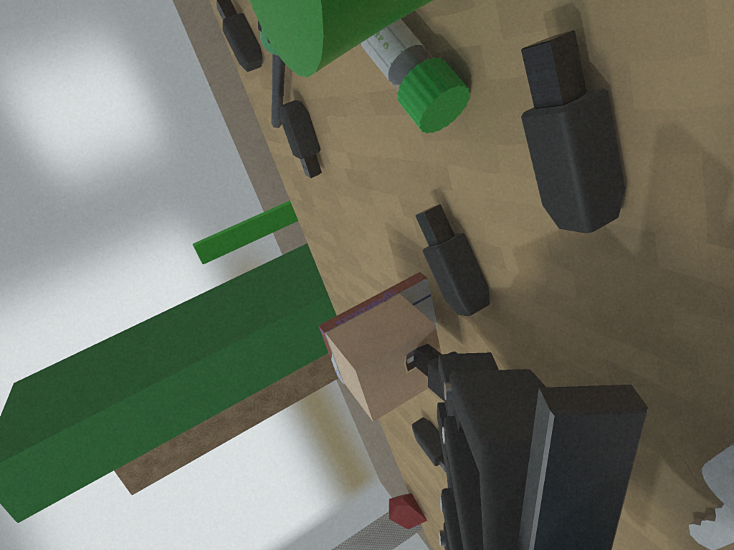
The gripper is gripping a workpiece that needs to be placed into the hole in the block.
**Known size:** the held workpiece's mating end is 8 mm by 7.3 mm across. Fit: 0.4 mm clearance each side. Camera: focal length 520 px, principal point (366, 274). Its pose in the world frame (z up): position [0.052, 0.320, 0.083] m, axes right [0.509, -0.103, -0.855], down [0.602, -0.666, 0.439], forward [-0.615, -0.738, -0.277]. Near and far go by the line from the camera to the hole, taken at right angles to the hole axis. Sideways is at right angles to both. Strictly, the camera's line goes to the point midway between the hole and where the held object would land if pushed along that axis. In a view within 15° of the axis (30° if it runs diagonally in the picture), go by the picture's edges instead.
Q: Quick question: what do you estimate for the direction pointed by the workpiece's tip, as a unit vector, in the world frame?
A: [-0.96, -0.28, 0.07]
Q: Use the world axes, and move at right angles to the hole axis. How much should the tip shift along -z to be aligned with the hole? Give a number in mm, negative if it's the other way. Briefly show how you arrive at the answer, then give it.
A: Move down in the image ≈ 3.2 mm, along [0.09, -0.37, 0.92]
Move farther from the camera ≈ 0.1 mm, along [0.23, -0.90, -0.38]
z: 3.2 × 0.92 + 0.1 × -0.38 = 2.9 mm
Answer: -2.9
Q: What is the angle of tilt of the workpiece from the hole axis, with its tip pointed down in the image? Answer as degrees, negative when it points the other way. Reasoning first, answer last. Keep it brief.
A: Tip at (421, 353)
10 mm back along its center line: (437, 366)
If it were straight, that would be at (436, 368)
The difference has a component of 2.2 px up in the image
At about 2.71 px/mm, that's 2.2 / 2.71 = 0.8 mm
Its rear end leans asin(0.8 / 10) = 5° that way, so its tip points down in the image
Answer: 5
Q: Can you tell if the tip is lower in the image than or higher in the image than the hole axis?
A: Higher
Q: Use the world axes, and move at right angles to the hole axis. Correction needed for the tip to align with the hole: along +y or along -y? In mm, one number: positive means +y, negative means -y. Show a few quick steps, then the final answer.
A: Move down in the image ≈ 3.2 mm, along [0.09, -0.37, 0.92]
Move farther from the camera ≈ 0.1 mm, along [0.23, -0.90, -0.38]
y: 3.2 × -0.37 + 0.1 × -0.9 = -1.3 mm
Answer: -1.3
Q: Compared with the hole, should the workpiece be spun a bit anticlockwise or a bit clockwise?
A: anticlockwise
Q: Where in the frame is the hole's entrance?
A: (415, 358)
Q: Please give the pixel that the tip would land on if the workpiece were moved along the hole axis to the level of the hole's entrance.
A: (420, 352)
